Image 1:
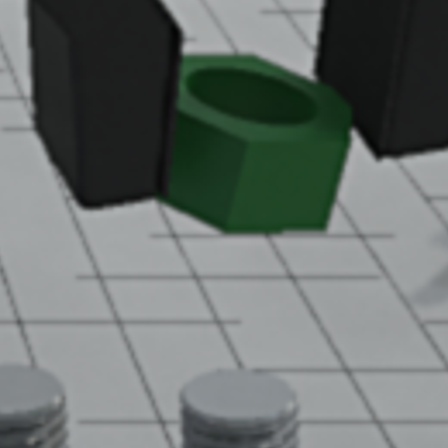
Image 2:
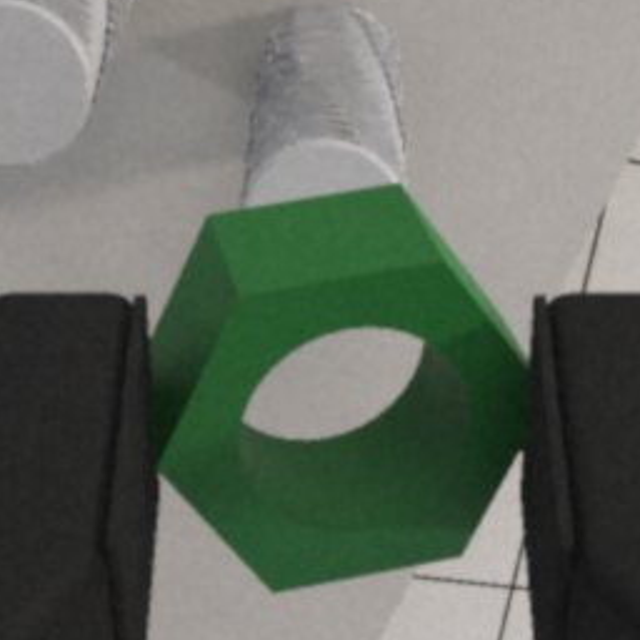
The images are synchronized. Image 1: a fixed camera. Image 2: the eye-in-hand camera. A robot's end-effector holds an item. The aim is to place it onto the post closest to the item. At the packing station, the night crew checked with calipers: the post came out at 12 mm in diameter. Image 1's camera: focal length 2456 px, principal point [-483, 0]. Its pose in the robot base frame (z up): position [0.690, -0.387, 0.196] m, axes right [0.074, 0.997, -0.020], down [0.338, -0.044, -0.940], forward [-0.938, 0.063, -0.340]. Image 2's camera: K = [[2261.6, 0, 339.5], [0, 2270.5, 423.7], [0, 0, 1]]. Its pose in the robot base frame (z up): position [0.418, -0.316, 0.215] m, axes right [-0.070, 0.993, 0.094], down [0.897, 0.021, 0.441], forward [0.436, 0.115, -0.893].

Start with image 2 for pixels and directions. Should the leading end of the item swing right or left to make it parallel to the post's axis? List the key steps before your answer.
Leading end at [317, 344]
10 mm back along its center line: [355, 430]
If it were straight, that would be at [314, 412]
The difference has a component of 40.9 px right
At about 18.27 px/mm, that's 40.9 / 18.27 = 2.2 mm
Its back end leans asin(2.2 / 10) = 13° that way, so its leading end points left
Answer: Right
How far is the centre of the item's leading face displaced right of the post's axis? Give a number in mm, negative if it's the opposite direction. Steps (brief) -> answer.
Leading end at [317, 344], post at [324, 223]
Gap along the axis ≈ 22.9 mm
Pushed straight on, it lands at [321, 218]
Its miss has a component of 3.7 px left
Scale that way ≈ 14.73 px/mm
Offset = 3.7 / 14.73 = 0.3 mm
Answer: -0.3
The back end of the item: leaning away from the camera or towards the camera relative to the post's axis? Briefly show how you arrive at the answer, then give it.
Leading end at [317, 344]
10 mm back along its center line: [355, 430]
If it were straight, that would be at [314, 412]
The difference has a component of 19.6 px away from the camera
At about 16.79 px/mm, that's 19.6 / 16.79 = 1.2 mm
Its back end leans asin(1.2 / 10) = 7° that way, so its leading end points towards the camera
Answer: Away
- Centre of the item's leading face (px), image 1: [227, 187]
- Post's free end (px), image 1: [238, 393]
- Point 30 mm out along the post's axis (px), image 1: [228, 121]
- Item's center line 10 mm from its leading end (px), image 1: [250, 97]
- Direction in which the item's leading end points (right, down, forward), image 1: [-0.11, 0.91, 0.40]
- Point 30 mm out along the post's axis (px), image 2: [319, 396]
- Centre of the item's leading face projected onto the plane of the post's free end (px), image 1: [234, 392]
